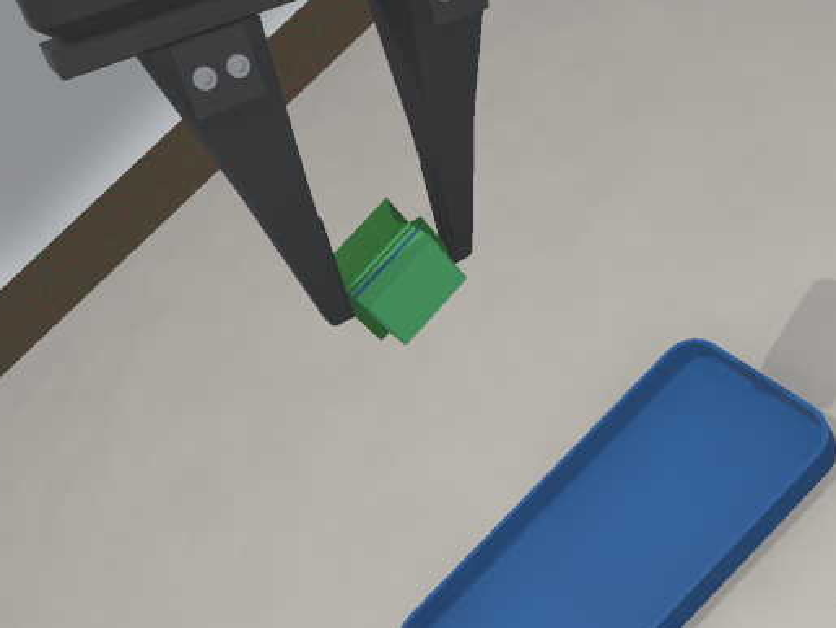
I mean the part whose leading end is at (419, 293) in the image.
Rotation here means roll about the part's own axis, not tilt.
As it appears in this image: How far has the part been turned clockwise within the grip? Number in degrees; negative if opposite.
-23
